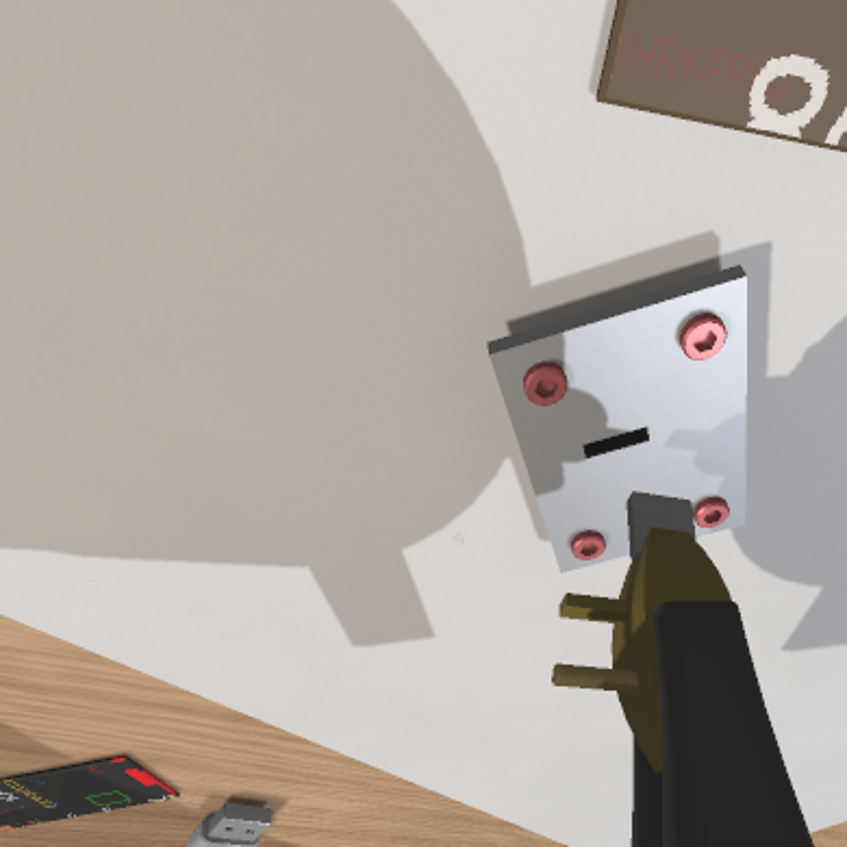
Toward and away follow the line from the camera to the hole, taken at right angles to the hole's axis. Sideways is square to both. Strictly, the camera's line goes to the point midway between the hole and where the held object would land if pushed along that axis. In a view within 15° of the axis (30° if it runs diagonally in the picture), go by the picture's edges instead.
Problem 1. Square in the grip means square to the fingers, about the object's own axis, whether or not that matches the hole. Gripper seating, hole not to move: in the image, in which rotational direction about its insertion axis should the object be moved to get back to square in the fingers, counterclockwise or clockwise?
Counterclockwise
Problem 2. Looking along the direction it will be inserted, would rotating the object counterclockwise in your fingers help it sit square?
Yes
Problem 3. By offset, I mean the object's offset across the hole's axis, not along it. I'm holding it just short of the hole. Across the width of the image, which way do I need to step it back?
To the left.
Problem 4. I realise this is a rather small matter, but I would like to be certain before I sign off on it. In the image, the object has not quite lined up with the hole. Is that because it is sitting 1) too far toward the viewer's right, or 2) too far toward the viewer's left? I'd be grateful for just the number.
1
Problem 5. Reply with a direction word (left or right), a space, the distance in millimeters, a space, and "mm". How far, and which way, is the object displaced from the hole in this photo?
right 2.9 mm
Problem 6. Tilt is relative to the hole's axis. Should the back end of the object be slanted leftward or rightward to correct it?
It should be slanted rightward.
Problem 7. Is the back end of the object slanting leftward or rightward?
It slants leftward.
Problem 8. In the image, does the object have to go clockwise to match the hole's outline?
No.
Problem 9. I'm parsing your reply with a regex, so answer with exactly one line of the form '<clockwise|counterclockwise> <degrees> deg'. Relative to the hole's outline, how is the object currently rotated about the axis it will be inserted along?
clockwise 27 deg
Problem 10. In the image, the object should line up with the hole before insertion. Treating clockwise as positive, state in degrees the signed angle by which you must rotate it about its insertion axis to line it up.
-27°
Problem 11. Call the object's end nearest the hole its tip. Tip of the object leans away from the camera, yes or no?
No
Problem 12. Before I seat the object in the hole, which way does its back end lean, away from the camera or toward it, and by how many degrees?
Away from the camera, by 8 degrees.
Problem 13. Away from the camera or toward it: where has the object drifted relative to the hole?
Away from it
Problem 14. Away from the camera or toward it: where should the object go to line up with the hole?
Toward it
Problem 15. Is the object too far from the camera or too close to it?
Too far from the camera, by 3.5 mm.
